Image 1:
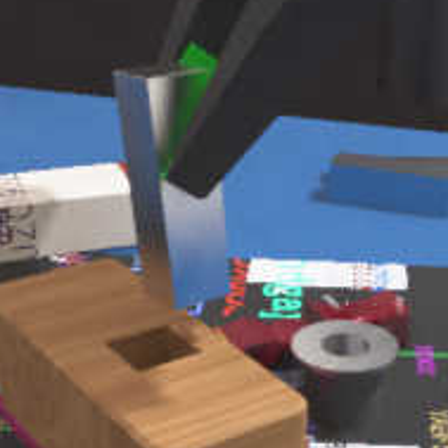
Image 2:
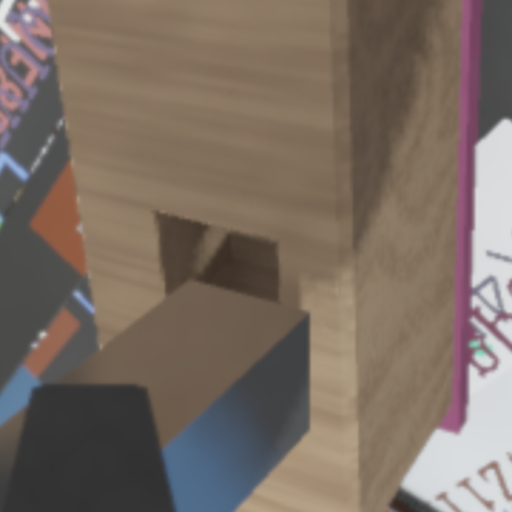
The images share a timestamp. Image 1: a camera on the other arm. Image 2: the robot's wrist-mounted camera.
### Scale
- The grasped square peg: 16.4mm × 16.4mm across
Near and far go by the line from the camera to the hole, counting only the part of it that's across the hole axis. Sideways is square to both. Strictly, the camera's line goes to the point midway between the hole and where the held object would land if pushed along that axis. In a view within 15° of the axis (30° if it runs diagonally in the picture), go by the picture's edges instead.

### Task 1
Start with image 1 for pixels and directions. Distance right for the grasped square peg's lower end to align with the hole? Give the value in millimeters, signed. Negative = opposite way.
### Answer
-10
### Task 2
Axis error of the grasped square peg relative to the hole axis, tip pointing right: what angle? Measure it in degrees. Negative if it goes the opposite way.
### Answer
4
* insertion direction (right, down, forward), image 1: [-0.03, 0.81, 0.58]
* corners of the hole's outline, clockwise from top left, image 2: (154, 212), (275, 242), (282, 357), (167, 322)
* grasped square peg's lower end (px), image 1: (187, 294)
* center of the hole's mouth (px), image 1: (152, 346)
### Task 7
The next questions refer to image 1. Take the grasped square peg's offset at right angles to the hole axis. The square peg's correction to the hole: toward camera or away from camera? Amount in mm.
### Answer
Toward camera, 6 mm.
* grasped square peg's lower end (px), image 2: (250, 353)
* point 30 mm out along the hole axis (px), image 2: (89, 415)
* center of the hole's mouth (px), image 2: (218, 284)
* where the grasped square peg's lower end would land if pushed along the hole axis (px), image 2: (294, 303)
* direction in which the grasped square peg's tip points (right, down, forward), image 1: [0.04, 0.86, 0.51]
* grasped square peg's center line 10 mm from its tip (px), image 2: (207, 392)
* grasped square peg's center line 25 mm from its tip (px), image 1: (176, 198)
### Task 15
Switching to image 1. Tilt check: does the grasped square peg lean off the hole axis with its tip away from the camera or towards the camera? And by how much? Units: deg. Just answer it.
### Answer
6 degrees towards
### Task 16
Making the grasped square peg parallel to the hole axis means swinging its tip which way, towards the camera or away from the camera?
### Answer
away
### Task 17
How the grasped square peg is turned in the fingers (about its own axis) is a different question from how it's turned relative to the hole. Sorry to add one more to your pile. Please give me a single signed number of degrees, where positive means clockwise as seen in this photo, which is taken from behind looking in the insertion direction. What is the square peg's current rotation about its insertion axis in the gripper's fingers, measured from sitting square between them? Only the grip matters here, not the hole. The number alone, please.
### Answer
-10
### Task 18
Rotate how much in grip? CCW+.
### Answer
-10°
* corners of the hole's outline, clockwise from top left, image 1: (104, 342), (166, 324), (201, 351), (138, 371)
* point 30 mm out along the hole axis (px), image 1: (144, 237)
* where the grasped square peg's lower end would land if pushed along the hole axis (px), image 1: (190, 334)
